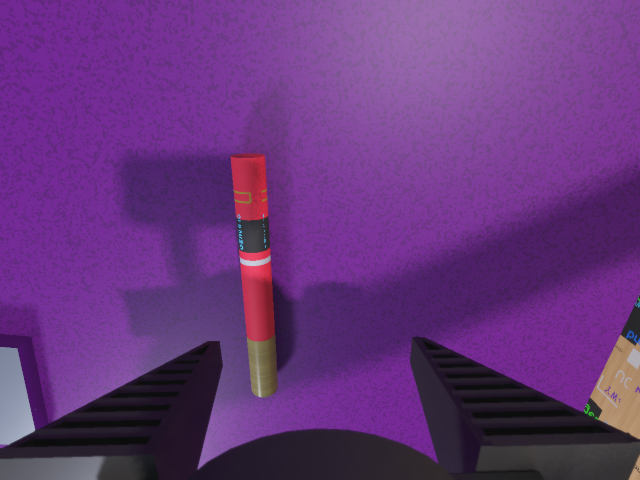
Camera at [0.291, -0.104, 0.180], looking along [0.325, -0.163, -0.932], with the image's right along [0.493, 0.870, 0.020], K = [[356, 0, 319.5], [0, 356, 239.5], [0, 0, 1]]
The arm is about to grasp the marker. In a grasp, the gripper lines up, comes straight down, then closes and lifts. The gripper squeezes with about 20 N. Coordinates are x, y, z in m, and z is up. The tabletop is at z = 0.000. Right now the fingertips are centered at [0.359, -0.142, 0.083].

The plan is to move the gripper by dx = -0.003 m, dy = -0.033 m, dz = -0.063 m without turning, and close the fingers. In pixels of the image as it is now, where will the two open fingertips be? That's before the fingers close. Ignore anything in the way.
[193, 293] and [316, 291]

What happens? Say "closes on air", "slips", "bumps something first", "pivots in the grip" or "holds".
closes on air

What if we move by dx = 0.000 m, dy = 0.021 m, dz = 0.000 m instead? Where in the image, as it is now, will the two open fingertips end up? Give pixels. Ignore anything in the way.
[275, 326] and [470, 322]

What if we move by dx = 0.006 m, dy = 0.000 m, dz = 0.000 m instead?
[231, 365] and [418, 361]
